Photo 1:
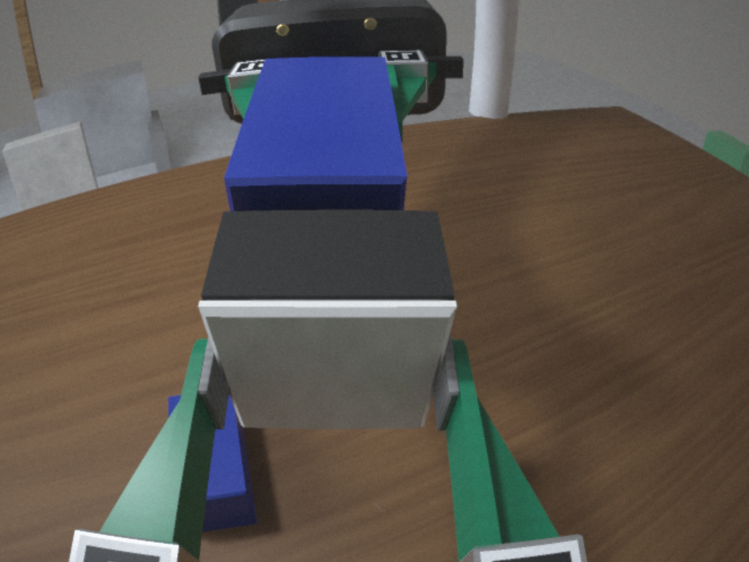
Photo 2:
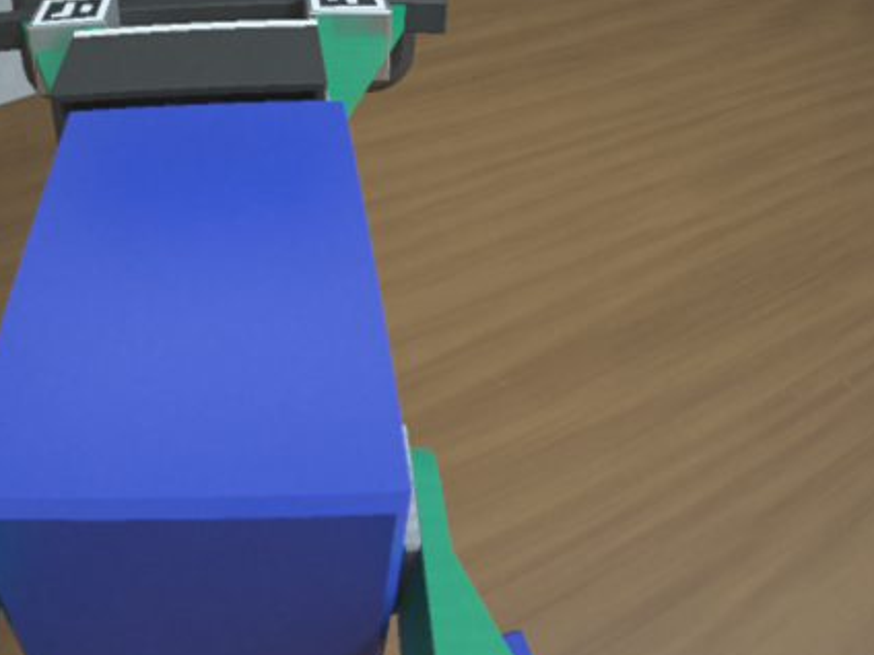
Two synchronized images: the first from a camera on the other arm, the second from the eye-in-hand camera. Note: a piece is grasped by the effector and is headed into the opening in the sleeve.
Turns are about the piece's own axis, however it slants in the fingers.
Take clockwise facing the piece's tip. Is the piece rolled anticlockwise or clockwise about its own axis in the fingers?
Clockwise
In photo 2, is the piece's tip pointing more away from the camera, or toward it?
Away
